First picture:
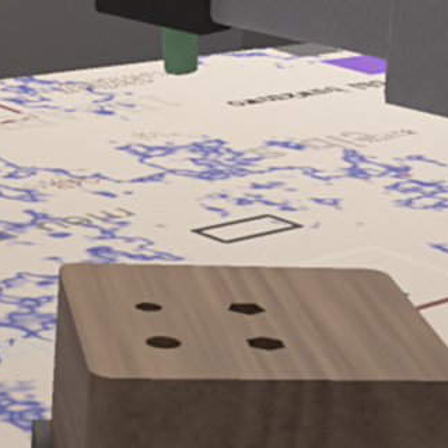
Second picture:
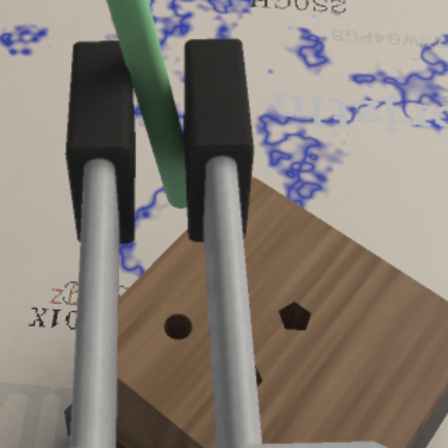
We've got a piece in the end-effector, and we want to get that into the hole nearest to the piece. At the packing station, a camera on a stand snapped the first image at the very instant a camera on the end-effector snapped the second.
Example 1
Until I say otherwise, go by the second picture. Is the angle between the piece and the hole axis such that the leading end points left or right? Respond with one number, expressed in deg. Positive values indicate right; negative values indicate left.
12
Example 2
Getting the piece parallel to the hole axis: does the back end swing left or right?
right
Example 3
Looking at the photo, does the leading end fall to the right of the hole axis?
no
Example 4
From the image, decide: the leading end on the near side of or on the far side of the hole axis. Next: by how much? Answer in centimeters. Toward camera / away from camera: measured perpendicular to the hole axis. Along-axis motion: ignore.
near side, 0.04 cm
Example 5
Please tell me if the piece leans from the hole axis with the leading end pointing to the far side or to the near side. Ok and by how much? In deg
far side, 1°
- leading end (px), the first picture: [181, 69]
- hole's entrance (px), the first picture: [163, 342]
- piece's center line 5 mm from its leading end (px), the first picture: [179, 35]
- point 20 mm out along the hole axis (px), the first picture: [172, 212]
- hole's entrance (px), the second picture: [177, 326]
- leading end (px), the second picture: [182, 195]
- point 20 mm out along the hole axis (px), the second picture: [182, 268]
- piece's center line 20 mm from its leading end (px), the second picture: [158, 109]
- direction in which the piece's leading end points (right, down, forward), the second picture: [0.18, 0.66, 0.73]
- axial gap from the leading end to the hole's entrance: 4.14 cm
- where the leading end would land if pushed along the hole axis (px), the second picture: [173, 328]
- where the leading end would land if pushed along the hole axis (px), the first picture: [161, 344]
